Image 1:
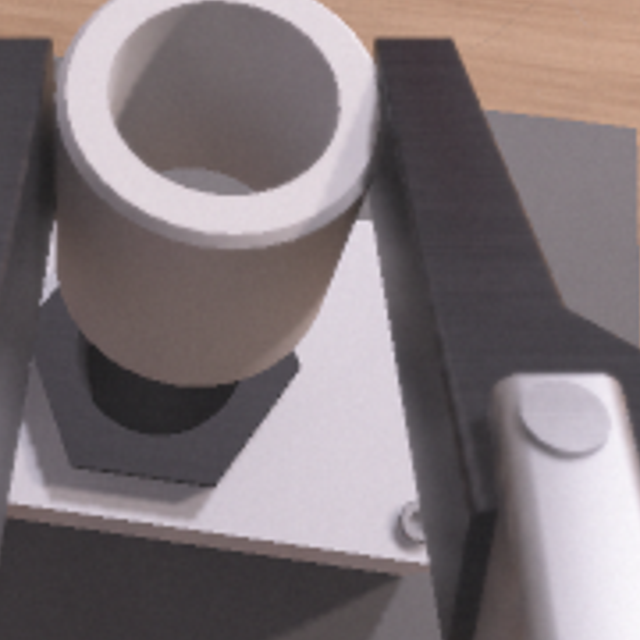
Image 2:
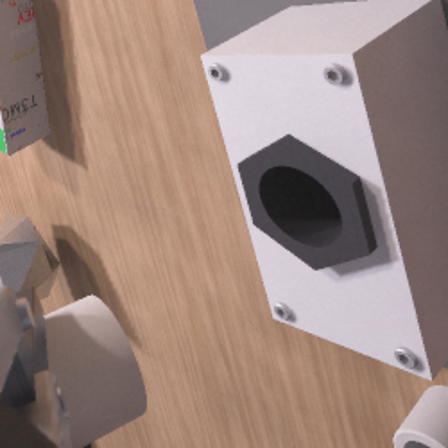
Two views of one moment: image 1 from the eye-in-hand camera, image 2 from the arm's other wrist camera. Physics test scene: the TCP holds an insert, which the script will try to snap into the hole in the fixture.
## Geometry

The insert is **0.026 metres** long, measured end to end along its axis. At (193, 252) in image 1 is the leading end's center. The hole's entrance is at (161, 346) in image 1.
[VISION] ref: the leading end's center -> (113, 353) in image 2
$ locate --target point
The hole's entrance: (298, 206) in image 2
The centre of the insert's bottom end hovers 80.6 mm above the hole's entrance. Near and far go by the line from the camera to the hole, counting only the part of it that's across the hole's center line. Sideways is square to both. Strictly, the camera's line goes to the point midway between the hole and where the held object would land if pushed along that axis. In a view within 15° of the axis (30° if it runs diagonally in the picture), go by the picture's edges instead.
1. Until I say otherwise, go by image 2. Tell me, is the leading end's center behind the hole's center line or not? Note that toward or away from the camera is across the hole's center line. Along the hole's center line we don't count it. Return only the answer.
No
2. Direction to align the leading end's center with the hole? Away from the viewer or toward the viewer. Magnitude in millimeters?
8.7 mm away
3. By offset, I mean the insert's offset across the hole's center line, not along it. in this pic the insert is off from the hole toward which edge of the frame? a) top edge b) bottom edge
a
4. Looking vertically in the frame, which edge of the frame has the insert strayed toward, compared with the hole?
The top edge
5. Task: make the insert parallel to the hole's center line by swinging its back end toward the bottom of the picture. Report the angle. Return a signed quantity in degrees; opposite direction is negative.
+12
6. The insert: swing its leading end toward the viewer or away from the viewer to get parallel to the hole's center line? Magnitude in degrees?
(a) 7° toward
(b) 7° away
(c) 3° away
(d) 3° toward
b
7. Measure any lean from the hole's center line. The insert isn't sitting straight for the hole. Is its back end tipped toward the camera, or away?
Away
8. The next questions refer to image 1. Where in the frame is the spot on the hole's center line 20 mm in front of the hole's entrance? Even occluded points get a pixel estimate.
(155, 319)
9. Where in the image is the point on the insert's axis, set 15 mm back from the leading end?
(209, 168)
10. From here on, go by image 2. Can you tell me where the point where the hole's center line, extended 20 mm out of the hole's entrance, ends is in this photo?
(259, 239)
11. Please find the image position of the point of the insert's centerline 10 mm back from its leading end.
(74, 372)
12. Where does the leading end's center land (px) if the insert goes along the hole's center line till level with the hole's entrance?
(310, 188)
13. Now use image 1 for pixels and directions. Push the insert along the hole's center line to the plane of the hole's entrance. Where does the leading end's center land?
(201, 389)
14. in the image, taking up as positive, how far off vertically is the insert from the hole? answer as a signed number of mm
-6.4 mm
